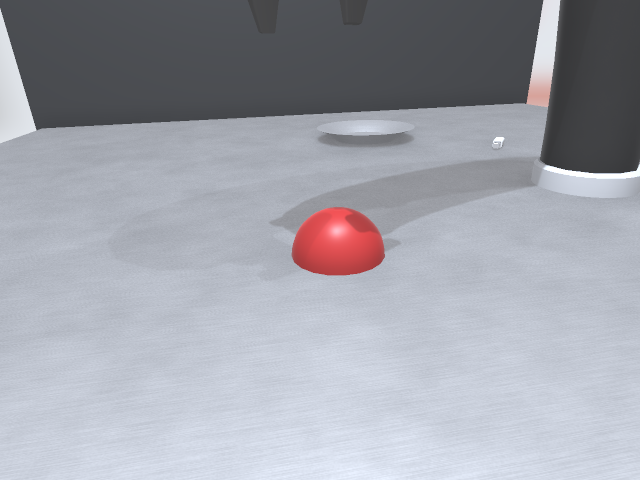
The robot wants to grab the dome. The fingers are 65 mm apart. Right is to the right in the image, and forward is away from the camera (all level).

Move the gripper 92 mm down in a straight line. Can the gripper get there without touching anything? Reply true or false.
true
